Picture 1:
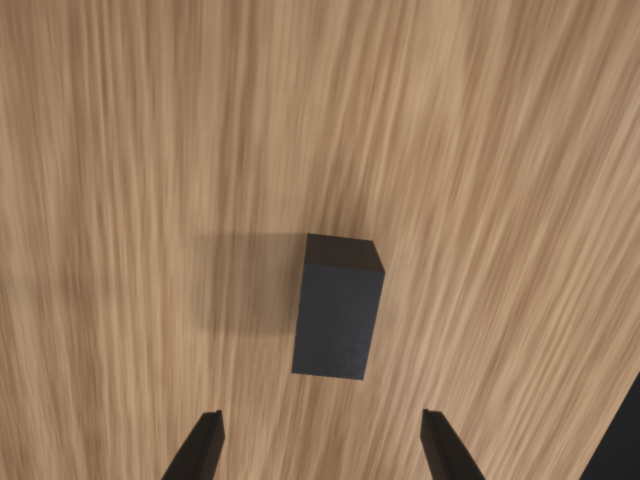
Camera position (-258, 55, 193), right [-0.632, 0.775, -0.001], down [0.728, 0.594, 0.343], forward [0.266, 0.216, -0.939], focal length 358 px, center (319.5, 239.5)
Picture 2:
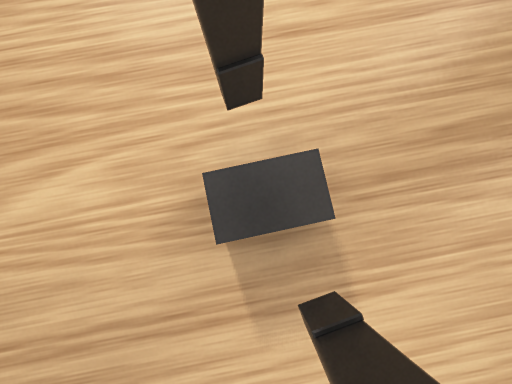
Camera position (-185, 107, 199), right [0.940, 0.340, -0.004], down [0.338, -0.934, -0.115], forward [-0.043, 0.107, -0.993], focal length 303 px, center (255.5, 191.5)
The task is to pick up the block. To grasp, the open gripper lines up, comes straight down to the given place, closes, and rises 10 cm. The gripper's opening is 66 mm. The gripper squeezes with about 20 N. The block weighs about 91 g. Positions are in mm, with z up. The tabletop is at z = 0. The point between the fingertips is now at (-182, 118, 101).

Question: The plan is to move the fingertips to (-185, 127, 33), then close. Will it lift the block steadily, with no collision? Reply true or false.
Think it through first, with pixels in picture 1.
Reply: Open fingertips: (275, 318) and (402, 318)
Their height above the table: 33 mm
Way in: clear.
The fingers overlap it by 10 mm from their tips.
Width at the pads: 38 mm
Once gripped, the pads press on it about 5° from head-on.
Weight: about 91 g
Center of mass: (334, 303), 2 mm horizontally from the middle of where it's gripped
The pads can hold that.
Answer: true
